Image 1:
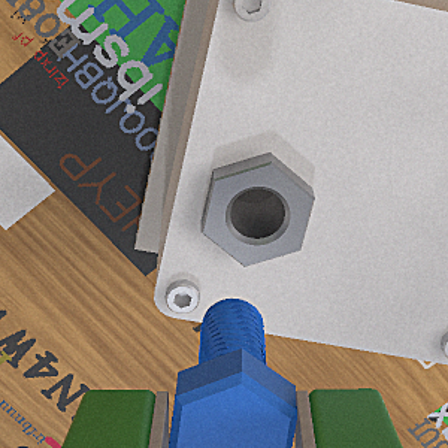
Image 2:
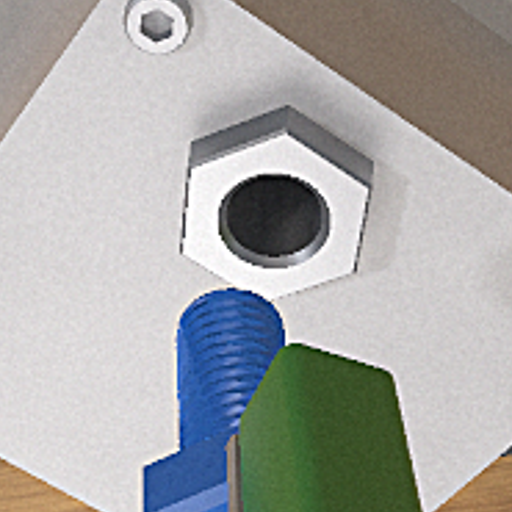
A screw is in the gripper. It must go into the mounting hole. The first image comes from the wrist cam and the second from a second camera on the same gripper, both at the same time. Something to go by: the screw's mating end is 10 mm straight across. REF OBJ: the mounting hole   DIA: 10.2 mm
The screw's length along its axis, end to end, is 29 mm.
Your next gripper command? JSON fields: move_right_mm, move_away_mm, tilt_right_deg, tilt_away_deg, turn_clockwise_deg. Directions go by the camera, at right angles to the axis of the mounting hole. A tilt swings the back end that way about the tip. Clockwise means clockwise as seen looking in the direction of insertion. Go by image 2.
{"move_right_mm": 3.3, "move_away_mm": 6.9, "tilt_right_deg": -6, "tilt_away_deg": 0, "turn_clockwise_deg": 0}
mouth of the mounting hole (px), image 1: (257, 216)
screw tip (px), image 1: (232, 325)
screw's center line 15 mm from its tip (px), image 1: (232, 377)
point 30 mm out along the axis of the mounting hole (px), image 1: (268, 305)
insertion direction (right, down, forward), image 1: [-0.04, -0.32, 0.95]
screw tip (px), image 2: (230, 328)
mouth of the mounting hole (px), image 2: (273, 222)
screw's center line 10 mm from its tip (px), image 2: (233, 401)
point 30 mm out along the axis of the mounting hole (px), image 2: (258, 411)
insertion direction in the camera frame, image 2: [0.10, -0.74, 0.66]
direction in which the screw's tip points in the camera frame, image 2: [0.00, -0.75, 0.66]
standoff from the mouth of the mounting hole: 0.0269 m
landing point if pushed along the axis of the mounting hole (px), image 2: (247, 162)
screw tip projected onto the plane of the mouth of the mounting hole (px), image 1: (228, 242)
